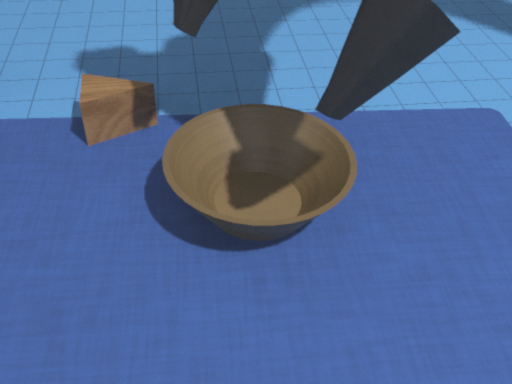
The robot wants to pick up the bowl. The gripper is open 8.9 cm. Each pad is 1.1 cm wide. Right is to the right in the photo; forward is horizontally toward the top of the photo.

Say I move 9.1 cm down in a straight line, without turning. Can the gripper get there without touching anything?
No
